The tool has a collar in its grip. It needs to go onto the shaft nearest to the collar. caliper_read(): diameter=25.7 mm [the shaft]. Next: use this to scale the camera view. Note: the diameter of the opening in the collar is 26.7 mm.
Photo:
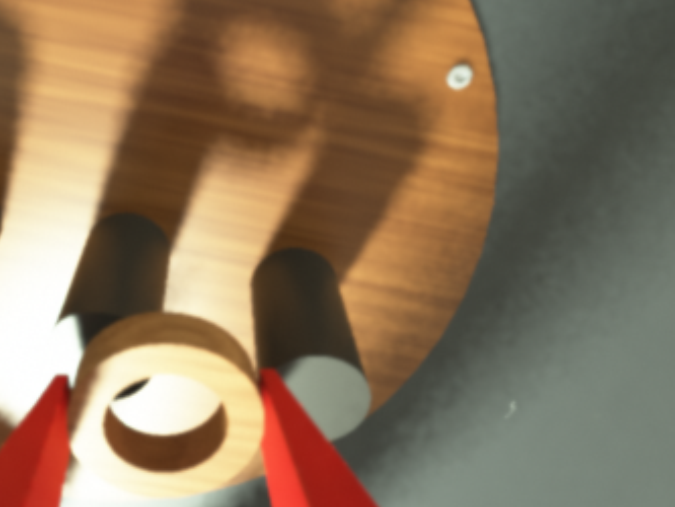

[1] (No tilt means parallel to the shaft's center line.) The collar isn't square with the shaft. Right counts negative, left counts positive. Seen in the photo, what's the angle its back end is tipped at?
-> -4°

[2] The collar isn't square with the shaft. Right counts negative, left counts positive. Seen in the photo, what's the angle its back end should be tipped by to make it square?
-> 4°

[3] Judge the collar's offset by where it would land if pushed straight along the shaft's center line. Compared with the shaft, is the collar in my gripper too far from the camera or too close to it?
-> It's too far from the camera.

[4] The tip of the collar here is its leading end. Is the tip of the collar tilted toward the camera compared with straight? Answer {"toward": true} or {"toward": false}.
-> {"toward": false}

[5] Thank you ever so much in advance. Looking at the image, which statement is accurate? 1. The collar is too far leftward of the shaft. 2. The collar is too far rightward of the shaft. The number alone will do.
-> 2

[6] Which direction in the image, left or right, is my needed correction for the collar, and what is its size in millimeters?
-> Left, 15.5 mm

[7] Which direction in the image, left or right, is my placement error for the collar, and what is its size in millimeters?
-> Right, 15.5 mm
